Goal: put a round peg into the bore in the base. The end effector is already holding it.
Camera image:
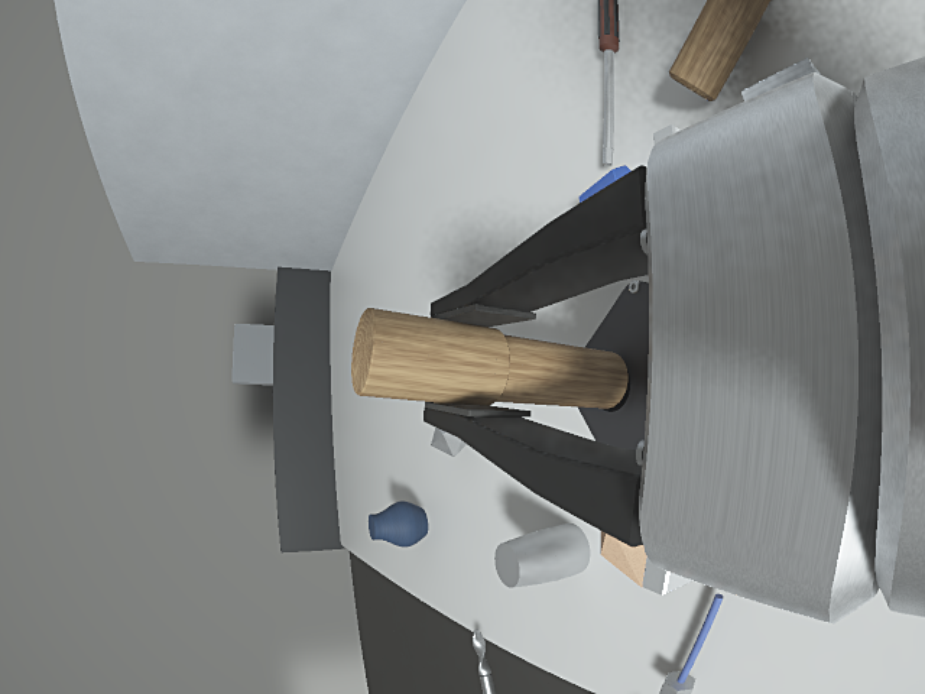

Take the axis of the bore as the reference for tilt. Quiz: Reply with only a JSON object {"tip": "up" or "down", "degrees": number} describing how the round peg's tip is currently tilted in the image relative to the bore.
{"tip": "down", "degrees": 5.0}

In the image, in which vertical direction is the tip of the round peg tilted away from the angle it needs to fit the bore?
Down

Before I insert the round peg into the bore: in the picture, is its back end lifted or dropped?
Lifted

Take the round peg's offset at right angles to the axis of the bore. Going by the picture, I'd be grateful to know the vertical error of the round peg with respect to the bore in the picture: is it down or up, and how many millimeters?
Up, 2 mm

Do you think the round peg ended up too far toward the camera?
Yes
